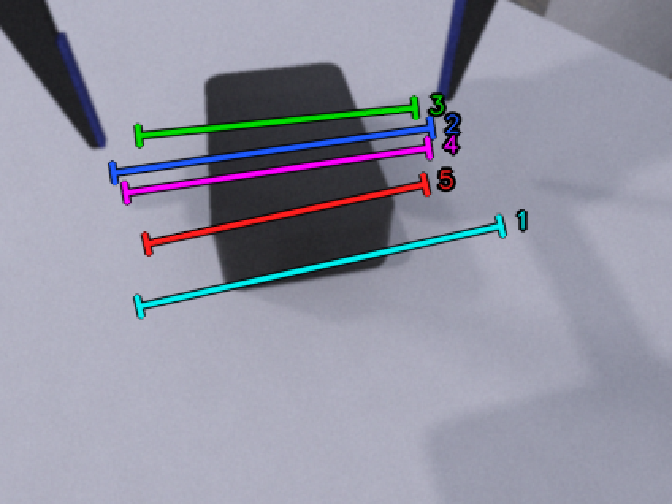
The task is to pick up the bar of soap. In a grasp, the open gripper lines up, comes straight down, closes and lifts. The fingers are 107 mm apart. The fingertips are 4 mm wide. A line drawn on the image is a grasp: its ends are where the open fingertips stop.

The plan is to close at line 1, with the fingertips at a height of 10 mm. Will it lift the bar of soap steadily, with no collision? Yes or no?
No
